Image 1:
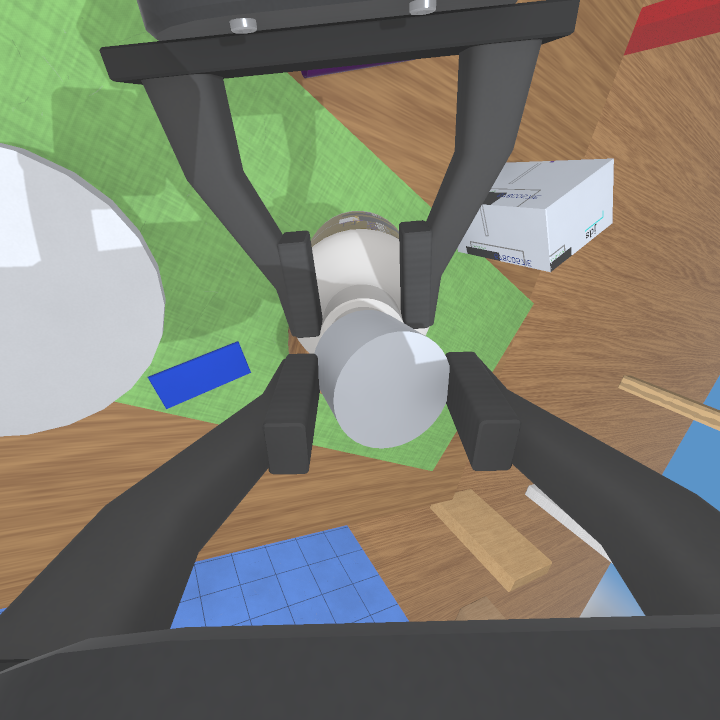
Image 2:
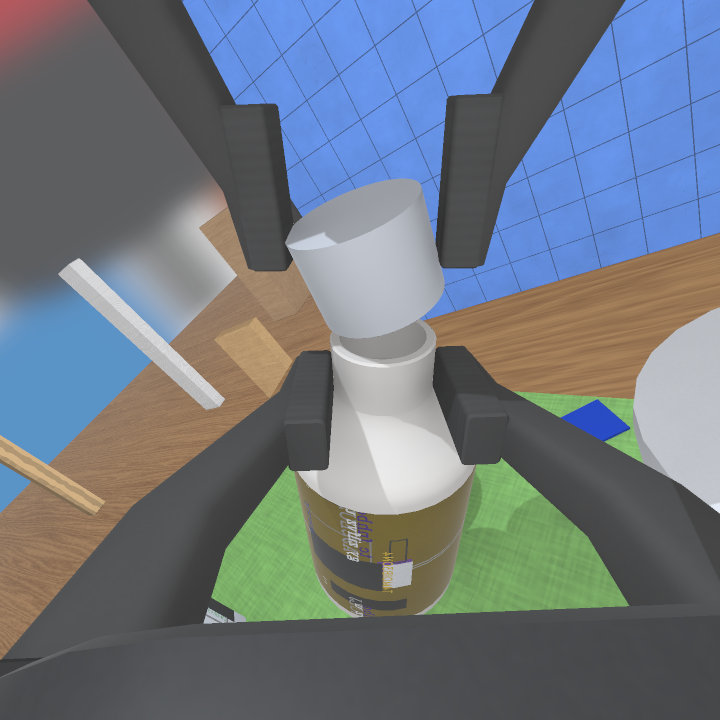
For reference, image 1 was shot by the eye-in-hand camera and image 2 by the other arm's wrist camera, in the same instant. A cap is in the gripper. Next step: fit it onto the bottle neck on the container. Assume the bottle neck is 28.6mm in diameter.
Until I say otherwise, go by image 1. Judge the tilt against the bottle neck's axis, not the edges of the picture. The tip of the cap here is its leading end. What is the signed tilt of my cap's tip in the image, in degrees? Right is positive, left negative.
-18°
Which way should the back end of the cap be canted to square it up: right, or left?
It should be canted left.
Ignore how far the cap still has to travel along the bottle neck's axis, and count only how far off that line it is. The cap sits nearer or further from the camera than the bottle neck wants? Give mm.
Further, 2.6 mm.
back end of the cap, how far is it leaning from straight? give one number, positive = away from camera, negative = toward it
-5°
